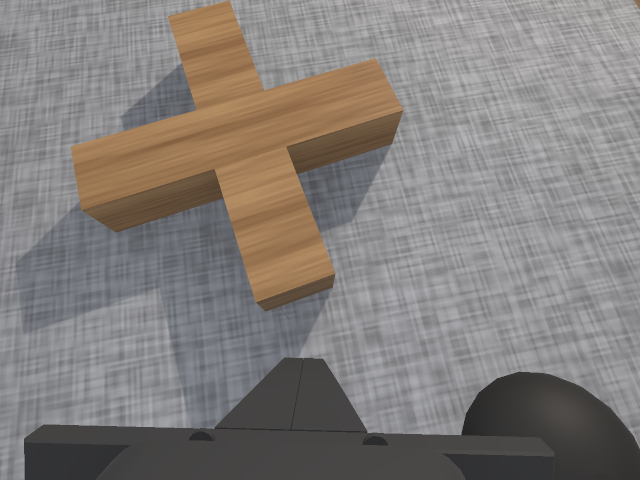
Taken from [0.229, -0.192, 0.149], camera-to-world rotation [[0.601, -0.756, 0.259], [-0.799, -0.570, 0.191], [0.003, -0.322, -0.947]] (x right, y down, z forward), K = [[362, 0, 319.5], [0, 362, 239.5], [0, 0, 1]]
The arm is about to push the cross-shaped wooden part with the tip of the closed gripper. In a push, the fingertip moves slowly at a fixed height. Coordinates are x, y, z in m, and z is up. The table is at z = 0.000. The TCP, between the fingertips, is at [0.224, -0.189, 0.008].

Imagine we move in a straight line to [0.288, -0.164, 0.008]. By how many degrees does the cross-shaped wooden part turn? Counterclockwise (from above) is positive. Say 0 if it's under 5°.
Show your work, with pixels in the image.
The push goes from [303, 367] to [348, 203].
In the image, it goes mostly up.
The center of mass is at [246, 145]. Projected to the push's height, it's at [247, 150].
The push's line passes right of the center of mass.
Pushing up, right of the center of mass, turns it counterclockwise.
Answer: 23

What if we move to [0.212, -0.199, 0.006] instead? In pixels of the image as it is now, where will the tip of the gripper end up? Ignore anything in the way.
[305, 416]

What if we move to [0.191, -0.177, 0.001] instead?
[223, 422]

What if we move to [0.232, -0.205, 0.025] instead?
[355, 382]

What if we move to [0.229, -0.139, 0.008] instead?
[211, 278]

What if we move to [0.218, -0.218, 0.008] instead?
[360, 437]

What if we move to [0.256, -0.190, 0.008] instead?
[356, 299]
